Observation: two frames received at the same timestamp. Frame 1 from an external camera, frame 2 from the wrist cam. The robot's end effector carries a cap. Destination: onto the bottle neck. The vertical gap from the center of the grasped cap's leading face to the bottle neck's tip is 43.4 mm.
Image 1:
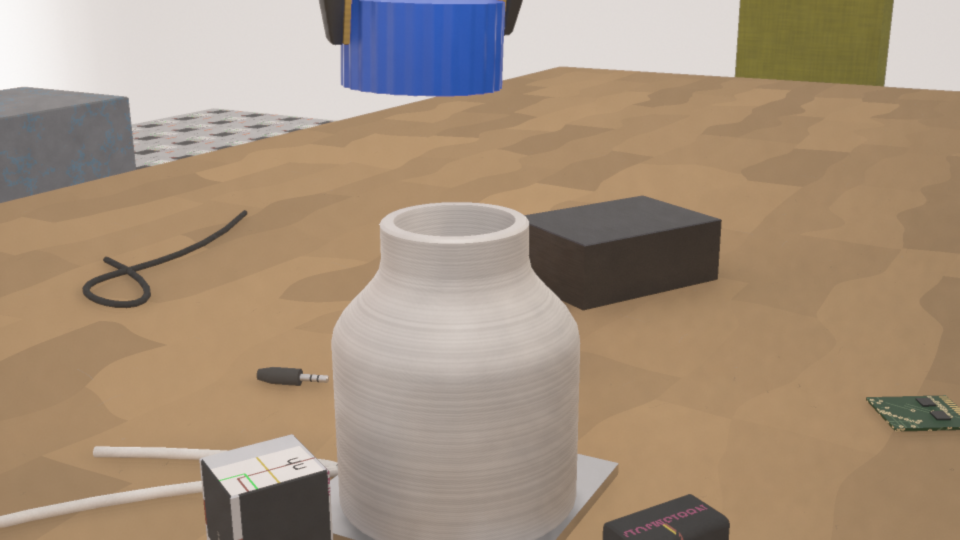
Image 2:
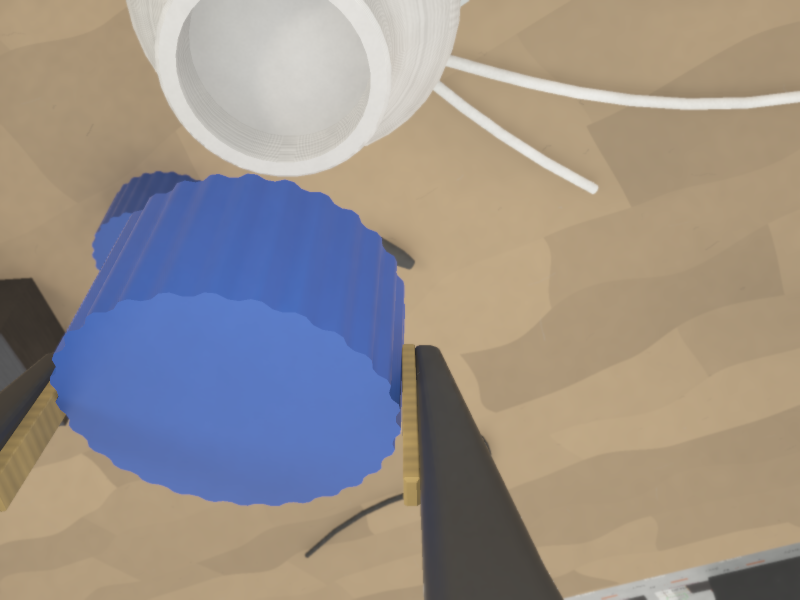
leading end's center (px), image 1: [421, 85]
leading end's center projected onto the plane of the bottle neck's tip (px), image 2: [287, 176]
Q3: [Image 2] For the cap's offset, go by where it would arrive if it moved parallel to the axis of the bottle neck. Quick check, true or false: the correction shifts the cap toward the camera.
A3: True
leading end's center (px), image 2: [262, 296]
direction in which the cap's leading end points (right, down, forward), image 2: [0.04, -0.69, 0.73]
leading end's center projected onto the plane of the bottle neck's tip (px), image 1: [424, 204]
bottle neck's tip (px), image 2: [274, 78]
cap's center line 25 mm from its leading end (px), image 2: [235, 395]
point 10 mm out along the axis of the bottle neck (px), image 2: [268, 100]
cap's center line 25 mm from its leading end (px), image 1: [422, 13]
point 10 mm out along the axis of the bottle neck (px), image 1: [454, 191]
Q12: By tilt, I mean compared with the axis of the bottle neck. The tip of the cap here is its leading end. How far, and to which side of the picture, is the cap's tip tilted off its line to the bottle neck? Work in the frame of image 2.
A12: 2.1° to the right
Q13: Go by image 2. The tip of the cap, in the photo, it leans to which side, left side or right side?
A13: right
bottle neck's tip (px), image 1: [454, 219]
